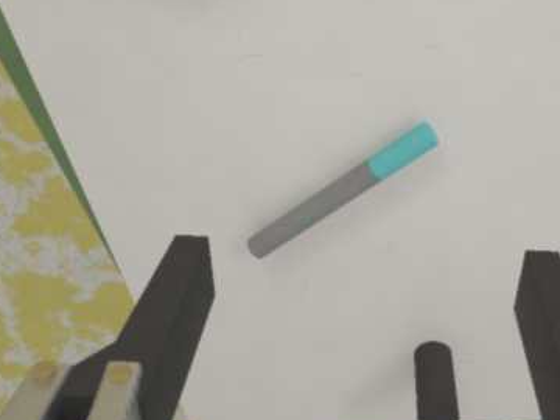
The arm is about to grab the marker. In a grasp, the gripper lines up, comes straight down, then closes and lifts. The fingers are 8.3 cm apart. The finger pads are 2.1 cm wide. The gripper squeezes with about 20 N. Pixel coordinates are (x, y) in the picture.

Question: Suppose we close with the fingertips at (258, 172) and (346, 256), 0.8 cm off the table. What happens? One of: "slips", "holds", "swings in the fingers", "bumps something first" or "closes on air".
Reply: holds
